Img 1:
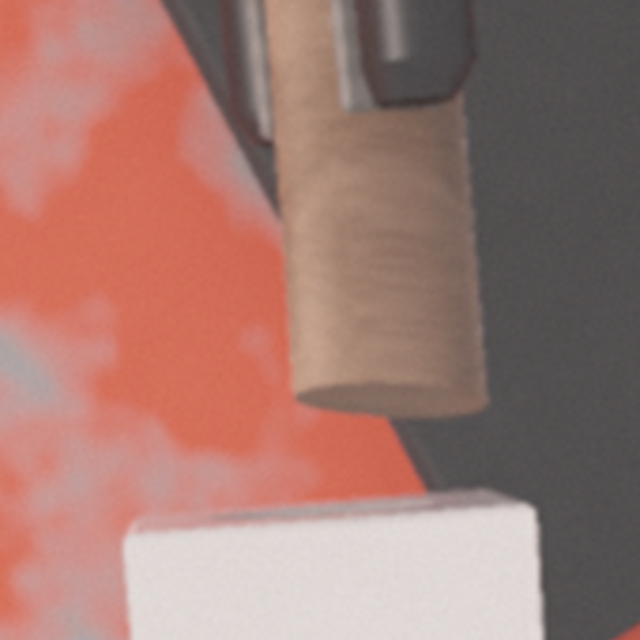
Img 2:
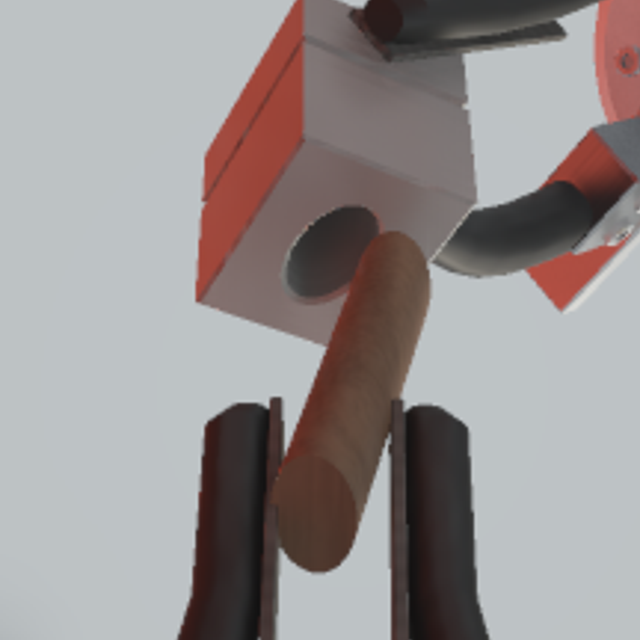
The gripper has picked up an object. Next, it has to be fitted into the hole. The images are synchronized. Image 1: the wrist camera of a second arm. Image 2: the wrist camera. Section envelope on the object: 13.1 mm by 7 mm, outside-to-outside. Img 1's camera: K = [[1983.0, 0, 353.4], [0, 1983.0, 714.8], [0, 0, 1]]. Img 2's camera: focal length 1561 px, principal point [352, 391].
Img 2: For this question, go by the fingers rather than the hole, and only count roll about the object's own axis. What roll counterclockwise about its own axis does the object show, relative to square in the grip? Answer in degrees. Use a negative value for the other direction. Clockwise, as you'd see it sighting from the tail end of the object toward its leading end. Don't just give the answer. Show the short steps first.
Across its leading end, its midline runs from [356, 283] to [430, 295]
Square in the fingers, that would run from [356, 283] to [430, 294]
So it's rolled about 1° clockwise
Answer: -1
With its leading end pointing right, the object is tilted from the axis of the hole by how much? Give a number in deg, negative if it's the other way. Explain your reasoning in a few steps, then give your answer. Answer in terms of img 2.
Leading end at [393, 289]
30 mm back along its center line: [313, 516]
If it were straight, that would be at [405, 559]
The difference has a component of 90.5 px left
At about 12.69 px/mm, that's 90.5 / 12.69 = 7.1 mm
Its tail end leans asin(7.1 / 30) = 14° that way, so its leading end points right
Answer: 14
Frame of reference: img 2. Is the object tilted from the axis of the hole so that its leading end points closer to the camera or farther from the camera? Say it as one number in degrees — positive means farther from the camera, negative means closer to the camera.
9
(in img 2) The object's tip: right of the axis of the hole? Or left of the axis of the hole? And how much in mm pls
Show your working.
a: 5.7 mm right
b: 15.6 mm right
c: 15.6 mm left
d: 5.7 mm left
Leading end at [393, 289], hole at [331, 256]
Gap along the axis ≈ 6.5 mm
Pushed straight in, it lands at [391, 239]
Its miss has a component of 59.9 px right
Scale that way ≈ 10.49 px/mm
Offset = 59.9 / 10.49 = 5.7 mm
Answer: a
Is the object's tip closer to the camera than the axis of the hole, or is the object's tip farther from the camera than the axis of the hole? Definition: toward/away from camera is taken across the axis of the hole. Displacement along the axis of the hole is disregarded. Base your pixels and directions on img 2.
closer
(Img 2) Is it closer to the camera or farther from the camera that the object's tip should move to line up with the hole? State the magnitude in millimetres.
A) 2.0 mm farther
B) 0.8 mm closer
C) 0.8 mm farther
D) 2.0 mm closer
A
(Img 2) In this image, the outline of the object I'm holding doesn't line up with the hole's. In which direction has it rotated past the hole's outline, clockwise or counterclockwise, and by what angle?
Counterclockwise, 27°.
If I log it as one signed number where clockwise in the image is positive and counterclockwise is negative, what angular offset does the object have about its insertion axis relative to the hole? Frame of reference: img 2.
-27°
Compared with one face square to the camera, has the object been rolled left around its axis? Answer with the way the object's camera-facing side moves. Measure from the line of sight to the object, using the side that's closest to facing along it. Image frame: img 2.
yes
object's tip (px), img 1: [391, 401]
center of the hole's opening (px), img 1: [321, 510]
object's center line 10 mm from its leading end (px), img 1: [380, 242]
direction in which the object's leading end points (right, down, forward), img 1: [0.07, 0.99, -0.12]
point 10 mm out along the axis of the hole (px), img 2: [332, 333]
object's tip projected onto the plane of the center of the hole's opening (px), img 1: [399, 509]
